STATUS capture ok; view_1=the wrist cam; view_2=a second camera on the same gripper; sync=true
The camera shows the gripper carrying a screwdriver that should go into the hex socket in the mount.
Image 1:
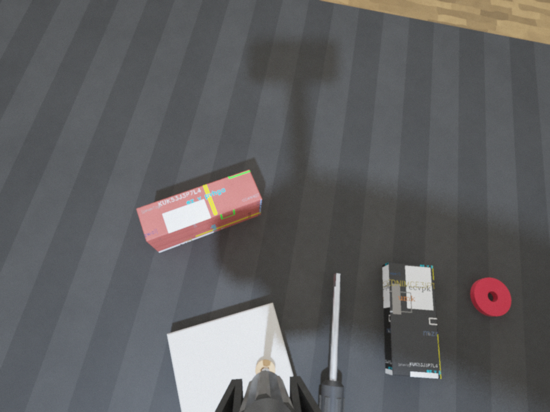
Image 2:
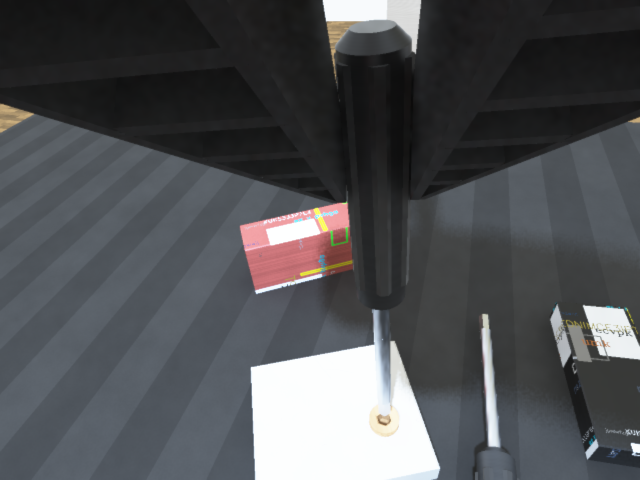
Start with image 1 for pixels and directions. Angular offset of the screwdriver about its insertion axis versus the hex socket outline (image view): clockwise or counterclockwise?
clockwise
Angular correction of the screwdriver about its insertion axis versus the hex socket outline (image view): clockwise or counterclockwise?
counterclockwise
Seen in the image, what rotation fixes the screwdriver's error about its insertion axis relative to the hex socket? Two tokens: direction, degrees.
anticlockwise 14
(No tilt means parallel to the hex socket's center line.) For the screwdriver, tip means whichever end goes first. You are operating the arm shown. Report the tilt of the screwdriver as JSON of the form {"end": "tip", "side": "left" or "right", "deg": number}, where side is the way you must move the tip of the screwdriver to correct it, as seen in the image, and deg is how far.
{"end": "tip", "side": "left", "deg": 2}
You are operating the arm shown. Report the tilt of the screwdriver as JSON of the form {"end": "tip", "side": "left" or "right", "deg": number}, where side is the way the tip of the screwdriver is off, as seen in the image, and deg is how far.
{"end": "tip", "side": "right", "deg": 2}
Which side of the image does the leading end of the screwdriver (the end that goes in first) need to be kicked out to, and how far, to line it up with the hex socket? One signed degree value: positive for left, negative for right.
2°
